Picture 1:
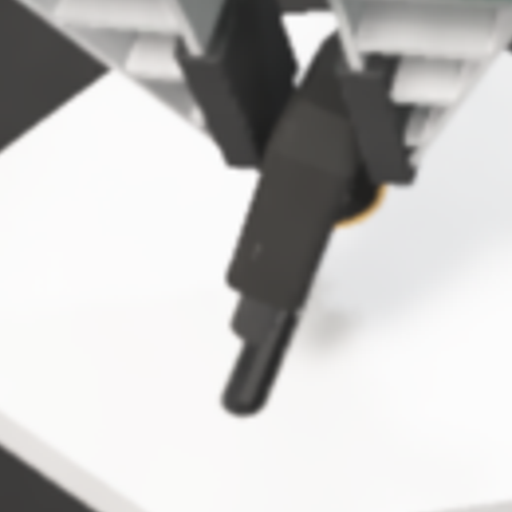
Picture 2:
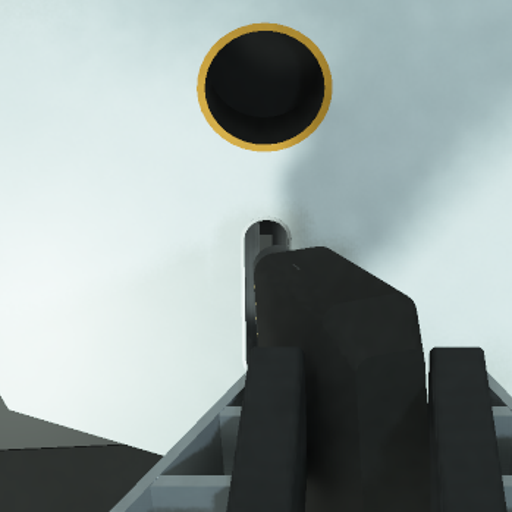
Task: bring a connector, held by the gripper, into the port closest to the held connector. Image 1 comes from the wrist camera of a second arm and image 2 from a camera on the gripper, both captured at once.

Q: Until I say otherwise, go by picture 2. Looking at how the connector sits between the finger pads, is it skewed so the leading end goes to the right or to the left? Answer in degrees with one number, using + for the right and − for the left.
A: -22.4
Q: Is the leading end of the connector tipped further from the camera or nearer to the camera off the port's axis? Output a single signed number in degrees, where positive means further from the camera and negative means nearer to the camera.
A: 12.3
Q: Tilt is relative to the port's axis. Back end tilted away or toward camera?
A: toward
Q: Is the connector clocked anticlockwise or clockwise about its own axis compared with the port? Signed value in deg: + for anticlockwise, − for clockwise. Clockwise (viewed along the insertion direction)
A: 1.5
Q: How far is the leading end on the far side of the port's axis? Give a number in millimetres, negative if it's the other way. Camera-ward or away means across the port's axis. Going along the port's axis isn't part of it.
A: -1.6
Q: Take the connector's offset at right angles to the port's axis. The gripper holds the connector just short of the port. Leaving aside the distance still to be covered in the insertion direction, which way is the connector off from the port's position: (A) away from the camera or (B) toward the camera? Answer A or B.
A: B
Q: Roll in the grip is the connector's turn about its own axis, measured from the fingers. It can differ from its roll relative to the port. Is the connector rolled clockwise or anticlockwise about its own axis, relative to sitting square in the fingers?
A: Anticlockwise
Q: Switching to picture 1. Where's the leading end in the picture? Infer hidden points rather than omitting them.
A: (270, 284)
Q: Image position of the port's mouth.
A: (266, 344)
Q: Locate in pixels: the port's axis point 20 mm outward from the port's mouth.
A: (254, 272)
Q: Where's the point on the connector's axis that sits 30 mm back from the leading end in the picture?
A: (320, 149)
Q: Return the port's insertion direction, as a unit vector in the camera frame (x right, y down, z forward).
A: [-0.09, 0.64, 0.76]
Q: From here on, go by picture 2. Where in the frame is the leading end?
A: (278, 337)
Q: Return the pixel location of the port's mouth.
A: (266, 299)
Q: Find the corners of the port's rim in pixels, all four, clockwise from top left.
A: (244, 221), (287, 220), (287, 374), (246, 376)
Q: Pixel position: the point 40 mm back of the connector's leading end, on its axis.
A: (377, 429)
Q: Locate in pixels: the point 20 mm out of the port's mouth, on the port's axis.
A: (268, 362)
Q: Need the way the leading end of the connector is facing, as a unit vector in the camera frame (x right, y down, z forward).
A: [-0.38, -0.07, 0.92]
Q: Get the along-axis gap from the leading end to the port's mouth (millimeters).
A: 15.5 mm
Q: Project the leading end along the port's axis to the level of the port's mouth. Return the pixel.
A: (276, 290)
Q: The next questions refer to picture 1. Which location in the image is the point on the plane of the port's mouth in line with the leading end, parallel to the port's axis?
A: (278, 338)
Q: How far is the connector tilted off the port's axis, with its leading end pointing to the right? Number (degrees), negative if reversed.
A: -20.1
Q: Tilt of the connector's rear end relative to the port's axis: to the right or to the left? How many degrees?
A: Right, 20.1 degrees
